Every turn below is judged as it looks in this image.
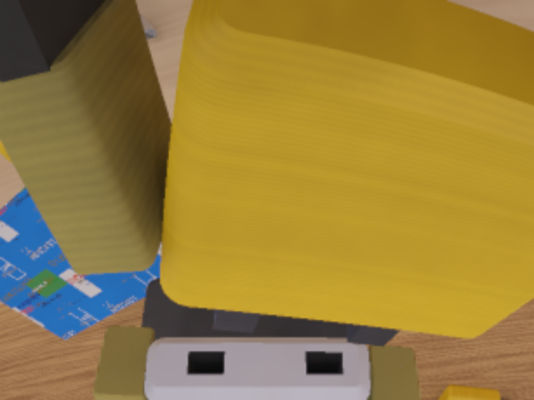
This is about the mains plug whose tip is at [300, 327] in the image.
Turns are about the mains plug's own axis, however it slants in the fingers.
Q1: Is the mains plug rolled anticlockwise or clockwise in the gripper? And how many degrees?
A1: Anticlockwise, 3 deg
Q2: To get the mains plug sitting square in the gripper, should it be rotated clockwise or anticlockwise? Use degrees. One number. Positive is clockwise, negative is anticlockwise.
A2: +3
